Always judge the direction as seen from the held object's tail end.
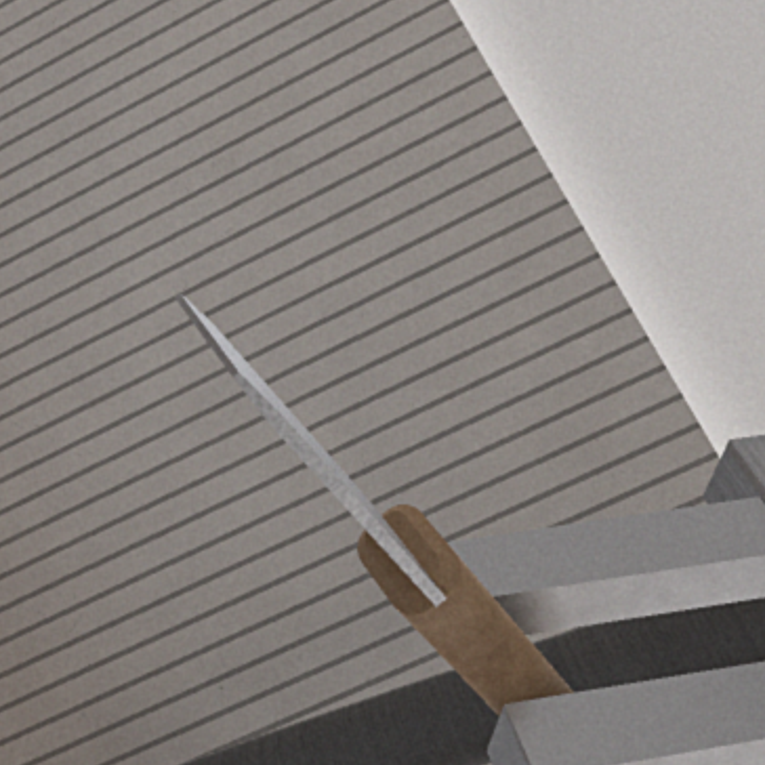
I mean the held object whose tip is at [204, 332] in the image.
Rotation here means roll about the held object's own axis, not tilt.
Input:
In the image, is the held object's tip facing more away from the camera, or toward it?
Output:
toward
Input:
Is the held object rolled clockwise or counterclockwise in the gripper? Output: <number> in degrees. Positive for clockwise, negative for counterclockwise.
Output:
15
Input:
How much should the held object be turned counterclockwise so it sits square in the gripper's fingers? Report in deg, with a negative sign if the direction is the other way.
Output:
15
